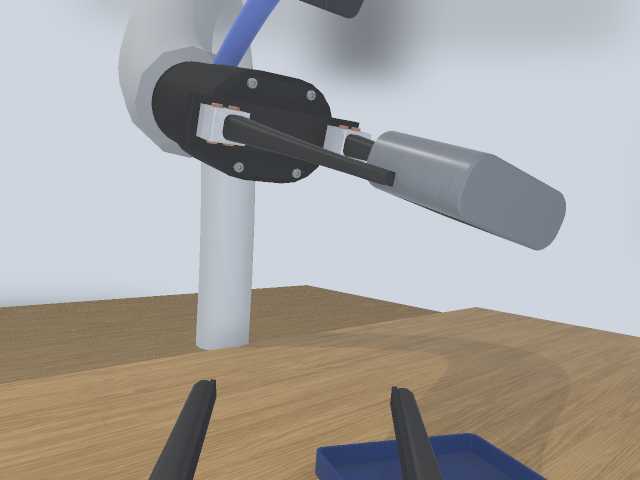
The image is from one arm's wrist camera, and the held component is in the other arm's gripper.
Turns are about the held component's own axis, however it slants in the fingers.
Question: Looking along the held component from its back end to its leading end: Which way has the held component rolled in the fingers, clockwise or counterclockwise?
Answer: Counterclockwise
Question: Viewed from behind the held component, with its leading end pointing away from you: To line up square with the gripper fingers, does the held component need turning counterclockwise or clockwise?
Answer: Clockwise
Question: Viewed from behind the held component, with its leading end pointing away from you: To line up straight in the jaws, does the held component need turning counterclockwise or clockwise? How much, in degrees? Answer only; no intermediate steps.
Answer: Clockwise, 13°
